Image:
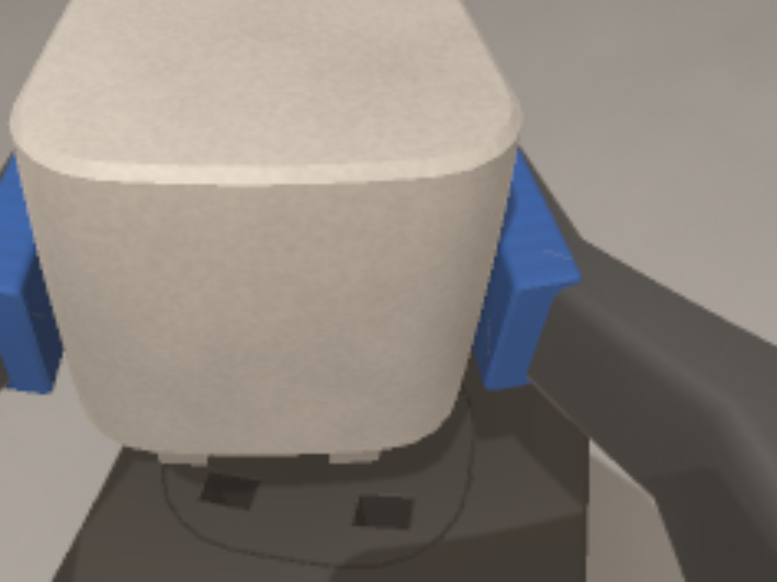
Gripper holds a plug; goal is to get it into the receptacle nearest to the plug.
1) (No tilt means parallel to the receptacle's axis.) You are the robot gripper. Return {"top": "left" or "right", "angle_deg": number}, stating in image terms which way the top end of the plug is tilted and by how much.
{"top": "right", "angle_deg": 9}

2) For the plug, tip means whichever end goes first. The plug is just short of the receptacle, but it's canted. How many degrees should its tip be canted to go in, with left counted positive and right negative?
-9°

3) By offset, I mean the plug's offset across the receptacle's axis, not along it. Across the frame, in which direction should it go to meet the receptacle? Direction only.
right

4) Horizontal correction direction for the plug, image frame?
right

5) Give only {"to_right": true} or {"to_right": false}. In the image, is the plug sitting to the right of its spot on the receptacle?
{"to_right": false}

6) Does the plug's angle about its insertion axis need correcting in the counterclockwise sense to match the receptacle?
No.

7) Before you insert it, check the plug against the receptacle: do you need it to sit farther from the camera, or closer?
Closer

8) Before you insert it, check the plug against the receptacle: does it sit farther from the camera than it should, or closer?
Farther
